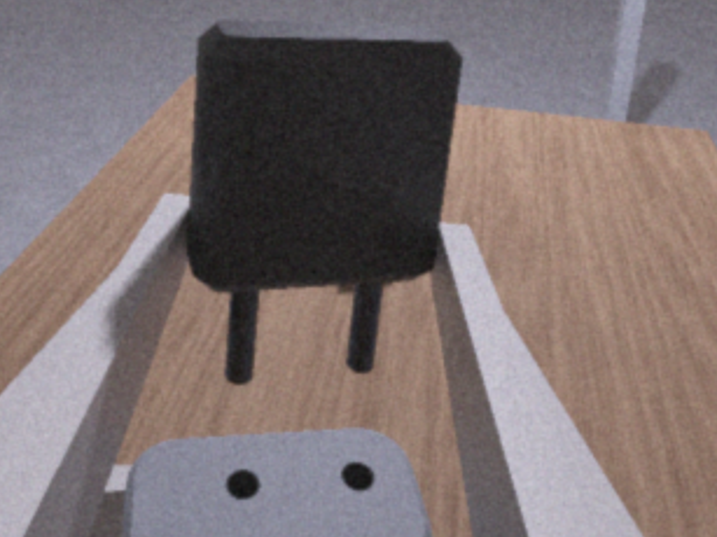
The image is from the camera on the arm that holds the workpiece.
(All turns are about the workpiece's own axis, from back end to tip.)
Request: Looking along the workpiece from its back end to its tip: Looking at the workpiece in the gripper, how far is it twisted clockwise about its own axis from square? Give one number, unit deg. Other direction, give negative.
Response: -18
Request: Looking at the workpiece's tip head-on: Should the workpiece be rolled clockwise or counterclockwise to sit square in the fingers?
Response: counterclockwise
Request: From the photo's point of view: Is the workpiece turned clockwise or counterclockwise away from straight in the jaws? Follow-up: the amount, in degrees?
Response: 18 degrees counterclockwise
